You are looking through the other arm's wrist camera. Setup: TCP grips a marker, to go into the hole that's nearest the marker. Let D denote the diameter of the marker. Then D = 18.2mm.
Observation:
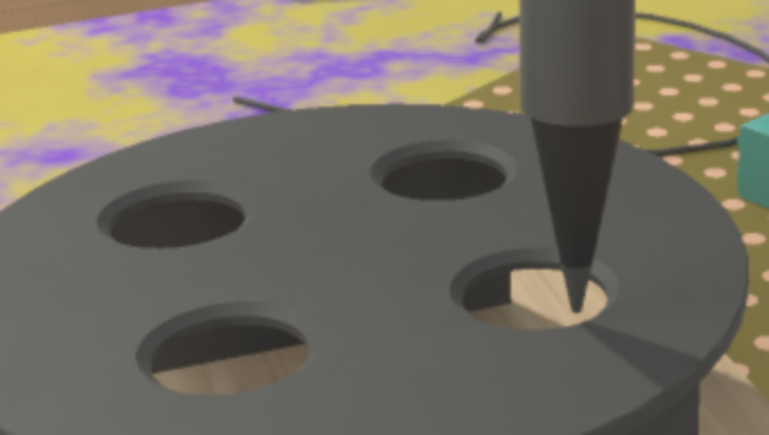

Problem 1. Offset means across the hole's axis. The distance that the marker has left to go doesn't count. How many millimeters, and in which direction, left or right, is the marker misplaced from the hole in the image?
7.1 mm, right
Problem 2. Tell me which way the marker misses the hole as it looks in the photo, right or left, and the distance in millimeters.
Right, 7.1 millimeters
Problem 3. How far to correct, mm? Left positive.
7.1 mm
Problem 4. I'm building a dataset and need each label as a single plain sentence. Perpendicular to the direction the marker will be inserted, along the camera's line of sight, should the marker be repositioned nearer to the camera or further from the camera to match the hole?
It should be repositioned further from the camera.
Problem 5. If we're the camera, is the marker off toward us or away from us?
toward us
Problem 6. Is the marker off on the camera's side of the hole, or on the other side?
the camera's side
